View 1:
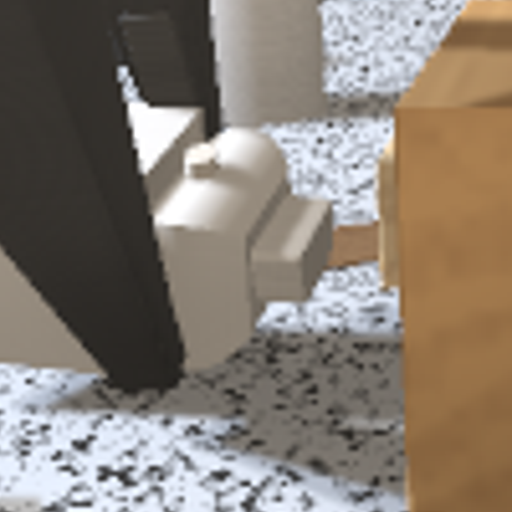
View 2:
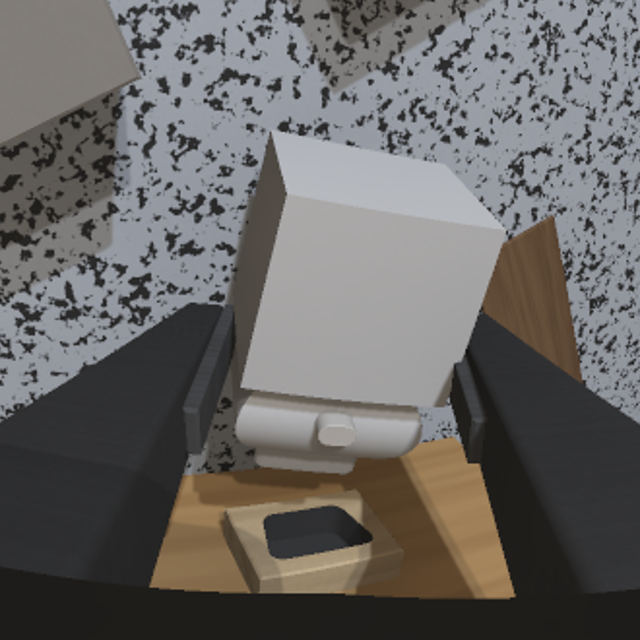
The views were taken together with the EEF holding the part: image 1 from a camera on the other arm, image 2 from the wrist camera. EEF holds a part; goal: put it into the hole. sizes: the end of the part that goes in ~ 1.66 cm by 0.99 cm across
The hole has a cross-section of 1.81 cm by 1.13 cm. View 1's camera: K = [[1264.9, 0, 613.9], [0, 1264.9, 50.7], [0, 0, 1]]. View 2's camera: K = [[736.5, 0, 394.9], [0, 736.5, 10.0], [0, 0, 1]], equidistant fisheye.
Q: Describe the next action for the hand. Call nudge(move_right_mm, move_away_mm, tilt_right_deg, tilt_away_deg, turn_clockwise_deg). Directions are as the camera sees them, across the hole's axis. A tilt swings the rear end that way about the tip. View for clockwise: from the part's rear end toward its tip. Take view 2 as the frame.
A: nudge(3.8, -7.5, -7, 2, -14)
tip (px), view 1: (318,254)
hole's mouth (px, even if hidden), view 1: (392,198)
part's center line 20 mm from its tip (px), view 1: (185,240)
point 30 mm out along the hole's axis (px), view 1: (185,200)
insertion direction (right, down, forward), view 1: [1.00, -0.01, 0.01]
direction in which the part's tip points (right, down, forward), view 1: [0.99, 0.10, -0.06]
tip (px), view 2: (300,453)
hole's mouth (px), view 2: (313,530)
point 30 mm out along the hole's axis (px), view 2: (333,388)
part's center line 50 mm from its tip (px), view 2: (375,189)
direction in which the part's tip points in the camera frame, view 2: [-0.26, 0.96, 0.06]
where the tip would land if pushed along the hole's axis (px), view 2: (294,500)
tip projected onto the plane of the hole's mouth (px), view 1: (394,253)
